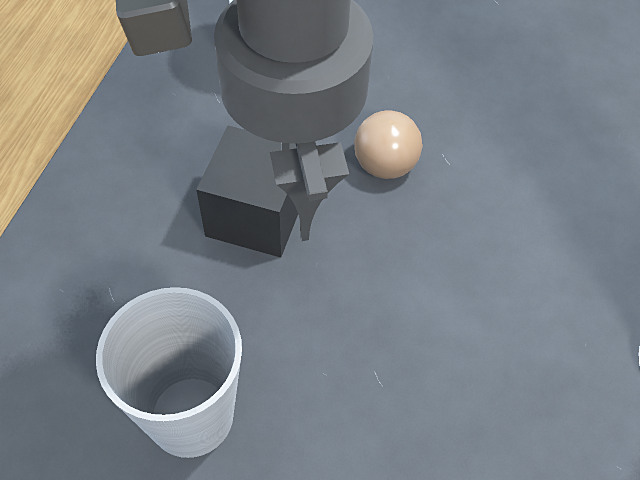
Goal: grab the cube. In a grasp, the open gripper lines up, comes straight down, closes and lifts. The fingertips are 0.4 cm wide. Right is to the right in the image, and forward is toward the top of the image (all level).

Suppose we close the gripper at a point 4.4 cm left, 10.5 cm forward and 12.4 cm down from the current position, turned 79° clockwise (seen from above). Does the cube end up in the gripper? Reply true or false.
false
